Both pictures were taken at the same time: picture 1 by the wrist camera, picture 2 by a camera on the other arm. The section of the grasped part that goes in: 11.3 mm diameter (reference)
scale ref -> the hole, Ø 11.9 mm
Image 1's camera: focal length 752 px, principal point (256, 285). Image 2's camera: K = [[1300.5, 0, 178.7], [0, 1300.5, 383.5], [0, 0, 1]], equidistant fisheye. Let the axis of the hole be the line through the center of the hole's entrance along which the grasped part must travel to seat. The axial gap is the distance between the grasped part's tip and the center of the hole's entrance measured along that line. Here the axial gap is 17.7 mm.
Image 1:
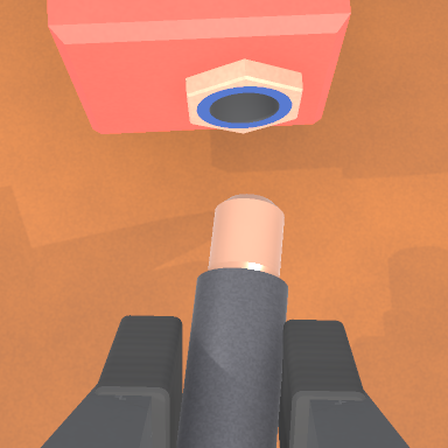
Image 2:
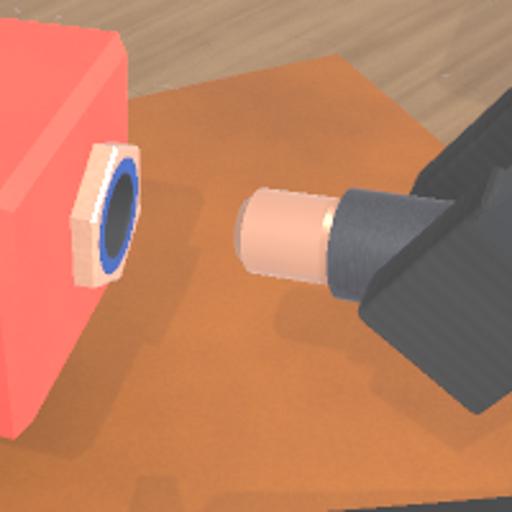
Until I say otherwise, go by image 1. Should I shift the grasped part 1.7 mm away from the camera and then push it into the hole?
Not yet. Tilt the grasped part's tail end 9 degrees right and 10 degrees away from the camera, pivoting on its leading end. Then make that move, and guide it straight in.

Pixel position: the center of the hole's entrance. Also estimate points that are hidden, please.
(244, 108)

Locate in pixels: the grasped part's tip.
(250, 205)

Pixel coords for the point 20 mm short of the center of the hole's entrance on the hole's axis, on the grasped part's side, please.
(252, 221)

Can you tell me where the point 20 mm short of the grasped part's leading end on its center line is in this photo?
(238, 322)

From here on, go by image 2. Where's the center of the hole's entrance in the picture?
(119, 215)

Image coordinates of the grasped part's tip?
(246, 229)

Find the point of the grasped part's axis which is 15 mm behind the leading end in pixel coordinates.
(354, 244)

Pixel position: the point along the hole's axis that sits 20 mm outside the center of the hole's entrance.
(262, 241)

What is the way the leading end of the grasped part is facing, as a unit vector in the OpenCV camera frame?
[-0.89, -0.18, 0.42]

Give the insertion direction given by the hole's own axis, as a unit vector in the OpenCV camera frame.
[-0.96, -0.20, 0.21]

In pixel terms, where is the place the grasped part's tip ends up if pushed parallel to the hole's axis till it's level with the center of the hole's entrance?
(118, 206)

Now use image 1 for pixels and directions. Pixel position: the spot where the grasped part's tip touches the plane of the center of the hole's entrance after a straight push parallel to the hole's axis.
(243, 104)

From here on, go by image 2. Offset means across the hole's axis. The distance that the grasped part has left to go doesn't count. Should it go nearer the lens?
No

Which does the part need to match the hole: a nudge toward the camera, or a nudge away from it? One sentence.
It needs a nudge away from the camera.
